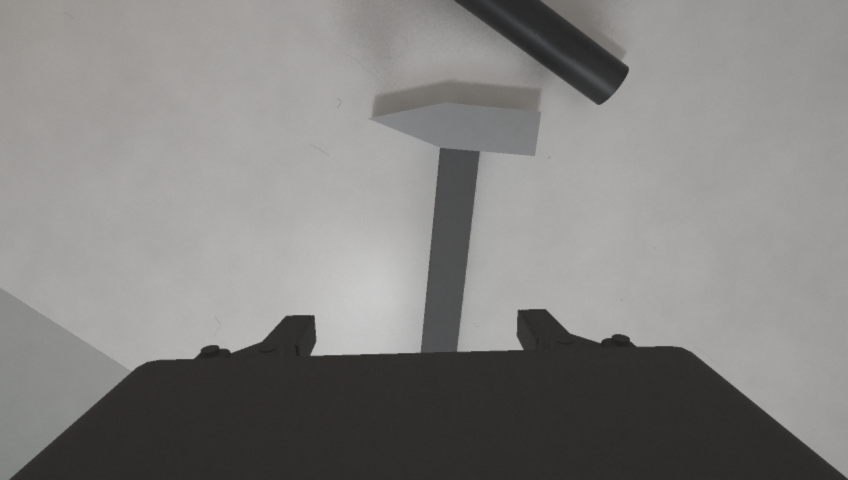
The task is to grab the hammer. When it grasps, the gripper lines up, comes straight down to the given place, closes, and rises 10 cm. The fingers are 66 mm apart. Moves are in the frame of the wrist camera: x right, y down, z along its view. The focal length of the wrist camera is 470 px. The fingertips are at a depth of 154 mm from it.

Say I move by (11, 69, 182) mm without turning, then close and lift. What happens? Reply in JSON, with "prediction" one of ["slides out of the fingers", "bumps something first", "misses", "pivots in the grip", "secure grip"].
{"prediction": "pivots in the grip"}
